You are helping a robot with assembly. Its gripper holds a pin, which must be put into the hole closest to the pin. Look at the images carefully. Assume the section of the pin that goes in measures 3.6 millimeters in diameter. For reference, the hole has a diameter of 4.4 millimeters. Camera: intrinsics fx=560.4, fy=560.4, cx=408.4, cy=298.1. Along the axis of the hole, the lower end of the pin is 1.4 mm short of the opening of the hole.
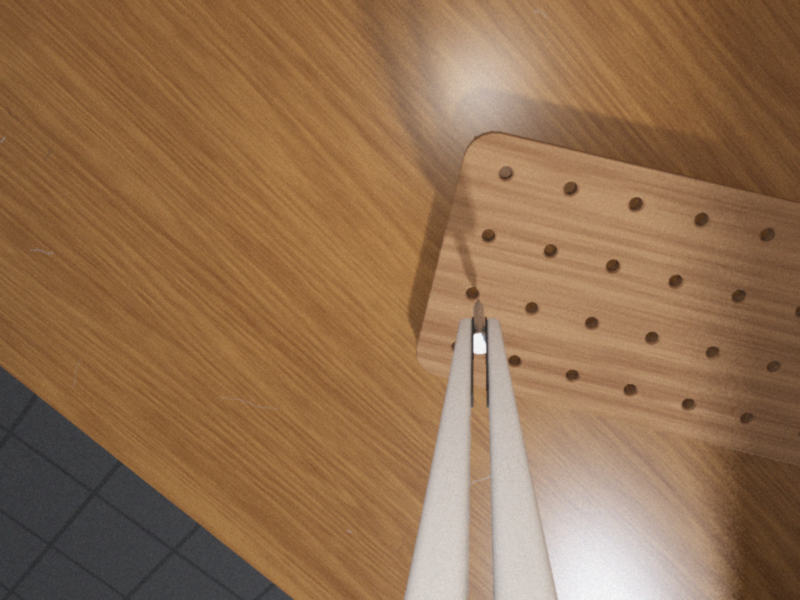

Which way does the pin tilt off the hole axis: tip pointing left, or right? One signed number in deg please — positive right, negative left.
-1.3

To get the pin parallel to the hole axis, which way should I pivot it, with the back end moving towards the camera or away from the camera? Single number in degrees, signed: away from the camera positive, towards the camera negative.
-11.7

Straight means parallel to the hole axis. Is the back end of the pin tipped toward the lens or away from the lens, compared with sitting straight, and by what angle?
Away from the lens, 11.7°

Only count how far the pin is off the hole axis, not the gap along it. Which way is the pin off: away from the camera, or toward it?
away

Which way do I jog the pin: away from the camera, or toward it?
toward
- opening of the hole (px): (472, 293)
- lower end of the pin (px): (478, 299)
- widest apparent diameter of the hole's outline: 12 px
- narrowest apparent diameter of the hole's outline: 12 px
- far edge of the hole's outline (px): (472, 299)
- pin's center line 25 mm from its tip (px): (479, 341)
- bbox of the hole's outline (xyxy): [466, 287, 478, 299]
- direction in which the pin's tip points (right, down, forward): [0.08, -0.53, 0.84]
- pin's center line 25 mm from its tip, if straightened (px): (478, 327)
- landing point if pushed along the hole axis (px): (478, 298)
